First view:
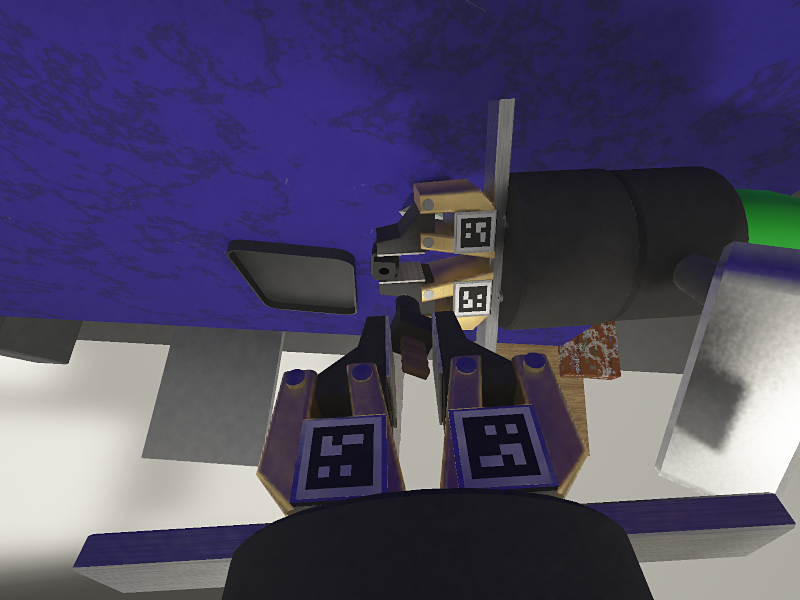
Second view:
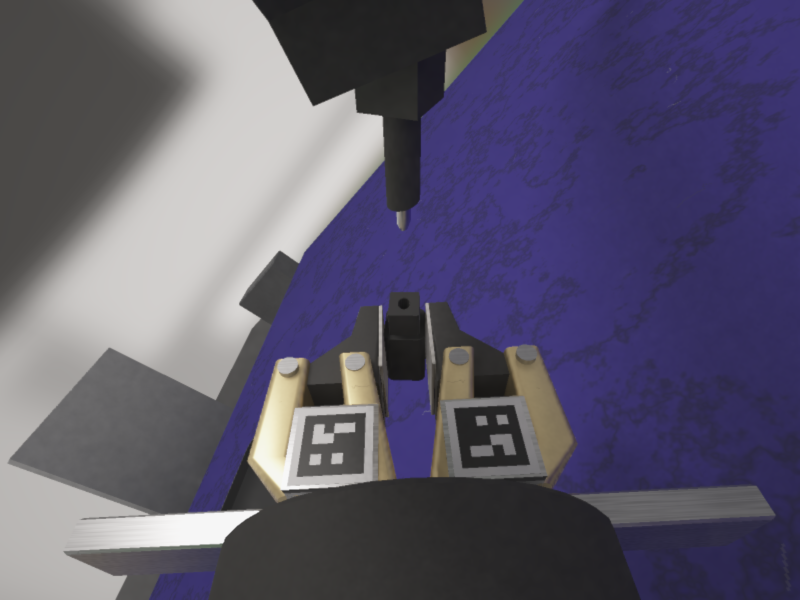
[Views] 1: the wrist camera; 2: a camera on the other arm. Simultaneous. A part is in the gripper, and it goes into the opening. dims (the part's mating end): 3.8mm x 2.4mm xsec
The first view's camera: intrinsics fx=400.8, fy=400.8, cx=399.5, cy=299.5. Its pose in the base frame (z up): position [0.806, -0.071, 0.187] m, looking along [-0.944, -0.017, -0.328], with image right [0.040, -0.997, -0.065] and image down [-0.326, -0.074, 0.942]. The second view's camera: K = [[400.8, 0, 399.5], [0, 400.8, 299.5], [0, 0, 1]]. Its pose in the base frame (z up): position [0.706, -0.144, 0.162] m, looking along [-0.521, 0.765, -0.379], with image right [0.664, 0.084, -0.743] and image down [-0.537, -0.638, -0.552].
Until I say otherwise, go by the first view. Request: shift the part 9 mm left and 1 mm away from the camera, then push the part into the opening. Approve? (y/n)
No. Turn the part 21 deg counterclockwise, as seen from its tail end. Then make that move, and guide it straight in.
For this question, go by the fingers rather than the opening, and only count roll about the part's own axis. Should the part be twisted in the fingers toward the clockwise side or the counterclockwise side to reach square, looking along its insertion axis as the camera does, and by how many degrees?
the counterclockwise side, 28 degrees
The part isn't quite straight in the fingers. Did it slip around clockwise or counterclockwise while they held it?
It slipped around clockwise, 28 degrees.
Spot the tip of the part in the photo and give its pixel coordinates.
[406, 296]
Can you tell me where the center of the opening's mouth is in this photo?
[384, 271]
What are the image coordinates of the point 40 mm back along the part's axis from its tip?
[414, 357]
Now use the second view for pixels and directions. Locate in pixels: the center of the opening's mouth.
[404, 303]
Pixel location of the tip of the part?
[404, 228]
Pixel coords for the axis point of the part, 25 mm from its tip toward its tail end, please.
[401, 88]
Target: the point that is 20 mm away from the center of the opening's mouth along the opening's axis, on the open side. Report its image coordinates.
[400, 236]
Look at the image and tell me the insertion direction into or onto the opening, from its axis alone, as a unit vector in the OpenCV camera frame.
[0.04, 0.76, 0.65]
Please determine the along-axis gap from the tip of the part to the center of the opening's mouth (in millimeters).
27 mm
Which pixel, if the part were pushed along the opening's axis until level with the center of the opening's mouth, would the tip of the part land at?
[408, 327]
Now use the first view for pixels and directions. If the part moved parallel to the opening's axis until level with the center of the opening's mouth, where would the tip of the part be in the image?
[405, 269]
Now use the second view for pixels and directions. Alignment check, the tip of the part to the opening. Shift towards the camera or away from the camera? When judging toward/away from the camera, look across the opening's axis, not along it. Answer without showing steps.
away
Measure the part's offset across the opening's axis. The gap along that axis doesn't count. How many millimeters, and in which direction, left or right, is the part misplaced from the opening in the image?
1 mm, right
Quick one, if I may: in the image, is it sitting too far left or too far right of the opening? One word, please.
right
